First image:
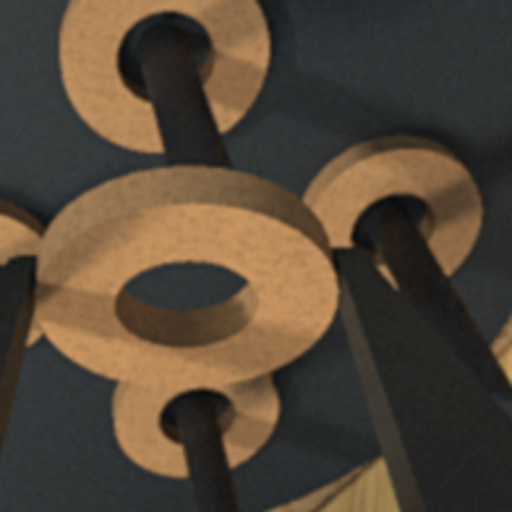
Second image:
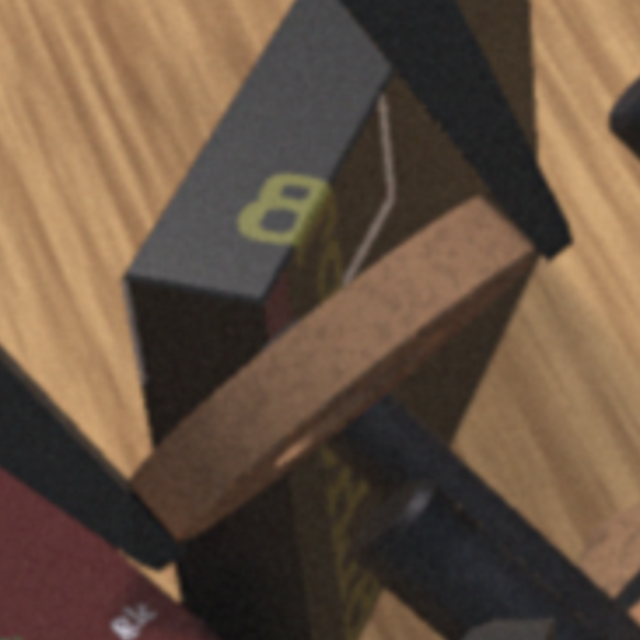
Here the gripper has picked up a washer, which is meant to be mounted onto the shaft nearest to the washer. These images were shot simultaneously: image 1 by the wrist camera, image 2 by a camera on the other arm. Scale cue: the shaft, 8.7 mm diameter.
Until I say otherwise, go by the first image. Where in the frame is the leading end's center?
x=185, y=268
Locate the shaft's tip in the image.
x=218, y=228
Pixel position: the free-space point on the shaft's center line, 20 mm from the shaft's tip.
x=249, y=325
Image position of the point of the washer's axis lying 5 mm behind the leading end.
x=186, y=301
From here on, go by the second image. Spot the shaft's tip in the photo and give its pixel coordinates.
x=386, y=514
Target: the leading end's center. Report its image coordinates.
x=361, y=397
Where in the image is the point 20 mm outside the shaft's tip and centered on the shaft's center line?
x=189, y=338
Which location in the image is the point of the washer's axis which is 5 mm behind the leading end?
x=318, y=345
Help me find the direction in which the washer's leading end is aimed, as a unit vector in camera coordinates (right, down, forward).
[0.63, 0.77, 0.13]
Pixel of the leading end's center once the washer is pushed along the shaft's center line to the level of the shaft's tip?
x=434, y=463
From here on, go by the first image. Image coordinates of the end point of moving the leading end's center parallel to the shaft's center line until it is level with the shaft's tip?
x=176, y=233
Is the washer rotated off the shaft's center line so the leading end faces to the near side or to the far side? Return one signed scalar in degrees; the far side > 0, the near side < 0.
-15
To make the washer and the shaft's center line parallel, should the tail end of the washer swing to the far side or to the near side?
near side
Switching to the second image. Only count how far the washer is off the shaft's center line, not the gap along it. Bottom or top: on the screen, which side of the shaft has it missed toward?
top
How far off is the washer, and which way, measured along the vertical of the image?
5.4 mm toward the top
